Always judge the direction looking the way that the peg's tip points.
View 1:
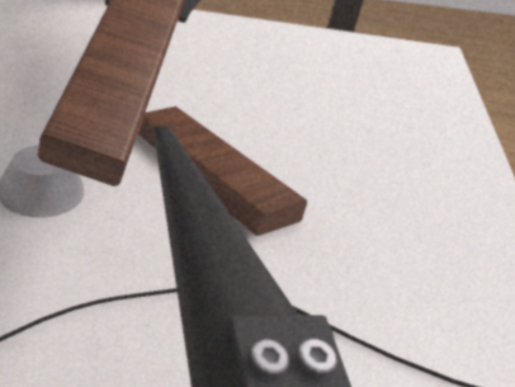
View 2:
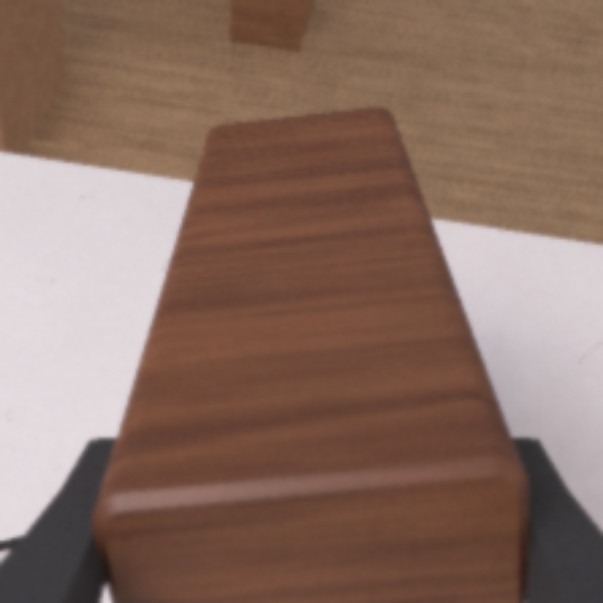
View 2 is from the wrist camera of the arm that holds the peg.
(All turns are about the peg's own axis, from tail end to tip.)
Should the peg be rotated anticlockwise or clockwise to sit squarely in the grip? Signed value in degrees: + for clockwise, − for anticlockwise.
6
